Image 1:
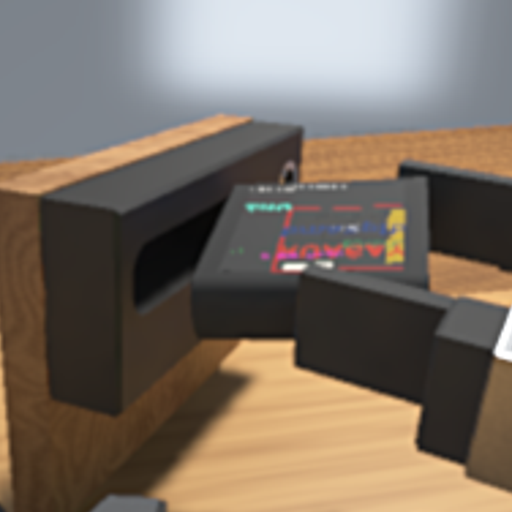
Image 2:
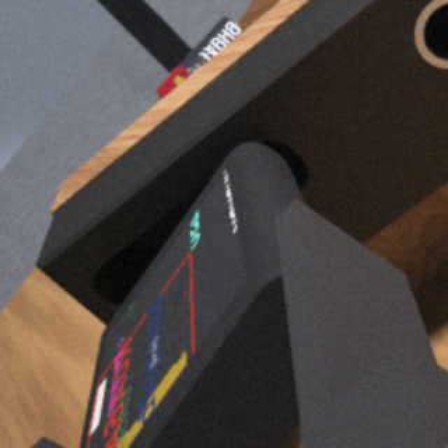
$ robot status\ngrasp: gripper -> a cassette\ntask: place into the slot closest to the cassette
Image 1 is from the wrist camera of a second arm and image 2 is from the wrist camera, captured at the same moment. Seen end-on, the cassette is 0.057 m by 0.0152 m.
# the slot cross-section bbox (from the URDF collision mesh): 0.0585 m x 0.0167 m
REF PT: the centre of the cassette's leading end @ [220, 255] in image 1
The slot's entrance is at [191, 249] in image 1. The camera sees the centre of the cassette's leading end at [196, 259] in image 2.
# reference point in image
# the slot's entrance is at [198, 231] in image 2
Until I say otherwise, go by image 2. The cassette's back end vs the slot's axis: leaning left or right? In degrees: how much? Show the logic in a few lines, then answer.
Leading end at [196, 259]
30 mm back along its center line: [201, 364]
If it were straight, that would be at [192, 400]
The difference has a component of 7.3 px right
At about 6.14 px/mm, that's 7.3 / 6.14 = 1.2 mm
Its back end leans asin(1.2 / 30) = 2° that way, so its leading end points left
So: right, 2°
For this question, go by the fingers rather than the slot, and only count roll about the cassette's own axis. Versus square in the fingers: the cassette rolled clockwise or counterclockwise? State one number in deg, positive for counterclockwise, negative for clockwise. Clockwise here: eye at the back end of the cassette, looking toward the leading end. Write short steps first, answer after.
Across its leading end, its midline runs from [167, 240] to [225, 278]
Square in the fingers, that would run from [169, 238] to [223, 281]
So it's rolled about 4° counterclockwise
So: 4
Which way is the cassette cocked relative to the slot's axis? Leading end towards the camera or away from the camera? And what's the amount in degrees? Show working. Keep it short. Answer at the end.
If it were straight, the cassette would be seen about 42° from end-on
It's seen about 30° from end-on
Its back end leans 42 - 30 = 12° towards the camera, so its leading end points away from the camera
So: away, 12°
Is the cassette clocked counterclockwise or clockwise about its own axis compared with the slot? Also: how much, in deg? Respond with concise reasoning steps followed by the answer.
Across its leading end, its midline runs from [167, 240] to [225, 278]
Matched to the slot, that would run from [172, 234] to [220, 284]
So it's rolled about 12° counterclockwise
So: counterclockwise, 12°
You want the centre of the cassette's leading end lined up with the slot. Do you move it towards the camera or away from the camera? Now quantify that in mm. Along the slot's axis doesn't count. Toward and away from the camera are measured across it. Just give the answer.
towards, 0.5 mm
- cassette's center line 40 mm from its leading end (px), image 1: [393, 252]
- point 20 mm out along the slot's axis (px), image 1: [268, 262]
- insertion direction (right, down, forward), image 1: [-0.90, -0.19, 0.38]
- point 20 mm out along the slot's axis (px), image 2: [197, 305]
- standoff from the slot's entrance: 7.9 mm
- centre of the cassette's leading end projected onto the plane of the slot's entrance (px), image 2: [196, 233]
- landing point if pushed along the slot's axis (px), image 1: [190, 250]
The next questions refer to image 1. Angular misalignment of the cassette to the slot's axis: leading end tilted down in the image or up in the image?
down
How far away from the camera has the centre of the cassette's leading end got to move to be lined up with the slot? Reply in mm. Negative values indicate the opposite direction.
0.6
